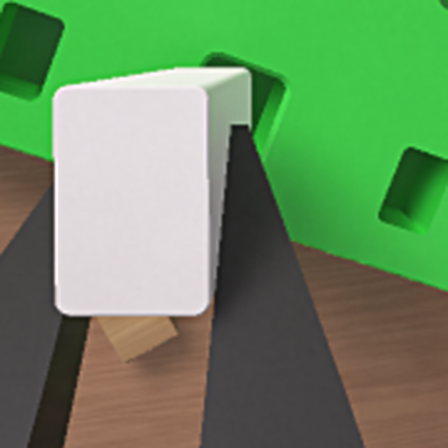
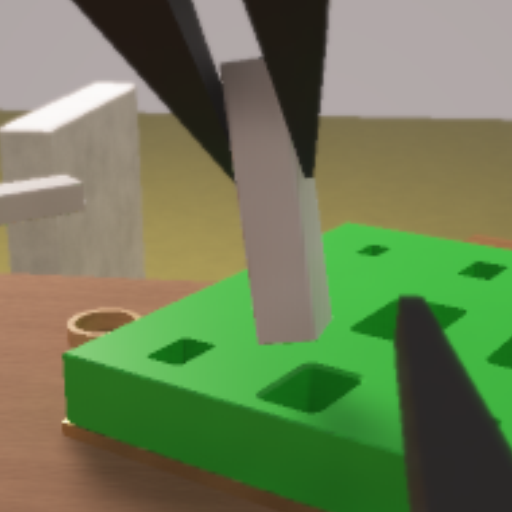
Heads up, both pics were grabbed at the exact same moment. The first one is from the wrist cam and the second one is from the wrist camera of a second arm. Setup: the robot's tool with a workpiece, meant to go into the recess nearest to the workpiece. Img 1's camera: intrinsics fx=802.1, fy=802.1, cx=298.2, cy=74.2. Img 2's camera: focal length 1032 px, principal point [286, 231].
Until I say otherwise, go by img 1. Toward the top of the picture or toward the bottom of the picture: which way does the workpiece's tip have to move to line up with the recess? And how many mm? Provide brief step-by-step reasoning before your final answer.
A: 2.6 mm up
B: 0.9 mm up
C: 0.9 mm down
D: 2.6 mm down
Tip at [209, 130], recess at [228, 125]
Gap along the axis ≈ 17.3 mm
Pushed straight in, it lands at [206, 115]
Its miss has a component of 10.3 px toward the top of the picture
Scale that way ≈ 3.91 px/mm
Offset = 10.3 / 3.91 = 2.6 mm
Answer: D
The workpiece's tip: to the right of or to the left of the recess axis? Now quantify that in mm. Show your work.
Tip at [209, 130], recess at [228, 125]
Gap along the axis ≈ 17.3 mm
Pushed straight in, it lands at [206, 115]
Its miss has a component of 21.8 px to the left
Scale that way ≈ 4.0 px/mm
Offset = 21.8 / 4.0 = 5.4 mm
Answer: left, 5.4 mm
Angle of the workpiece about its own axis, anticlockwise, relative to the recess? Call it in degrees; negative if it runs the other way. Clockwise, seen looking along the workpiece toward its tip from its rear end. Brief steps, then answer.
Across its tip, its midline runs from [209, 68] to [209, 191]
Matched to the recess, that would run from [231, 72] to [187, 187]
So it's rolled about 21° anticlockwise
Answer: 21
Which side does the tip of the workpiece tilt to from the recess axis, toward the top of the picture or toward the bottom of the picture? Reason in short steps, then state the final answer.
Tip at [209, 130]
50 mm back along its center line: [176, 160]
If it were straight, that would be at [222, 193]
The difference has a component of 33.3 px toward the top of the picture
At about 5.8 px/mm, that's 33.3 / 5.8 = 5.7 mm
Its rear end leans asin(5.7 / 50) = 7° that way, so its tip points toward the bottom of the picture
Answer: down
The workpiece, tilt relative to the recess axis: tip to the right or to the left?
right
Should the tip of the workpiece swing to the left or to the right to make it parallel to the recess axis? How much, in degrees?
left, 9°
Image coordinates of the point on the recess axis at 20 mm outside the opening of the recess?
[234, 143]
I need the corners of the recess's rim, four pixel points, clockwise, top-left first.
[210, 53], [290, 83], [246, 194], [166, 167]
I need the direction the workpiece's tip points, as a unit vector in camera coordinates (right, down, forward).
[0.00, -0.03, 1.00]
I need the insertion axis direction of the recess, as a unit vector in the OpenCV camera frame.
[-0.15, -0.14, 0.98]
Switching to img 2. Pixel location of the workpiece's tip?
[296, 331]
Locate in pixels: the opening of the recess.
[311, 386]
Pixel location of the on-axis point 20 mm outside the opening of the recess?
[311, 327]
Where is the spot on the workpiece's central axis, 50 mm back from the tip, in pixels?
[275, 175]
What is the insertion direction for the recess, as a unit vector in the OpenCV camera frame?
[0.01, 0.96, 0.28]
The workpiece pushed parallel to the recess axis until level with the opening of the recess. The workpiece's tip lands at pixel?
[296, 381]
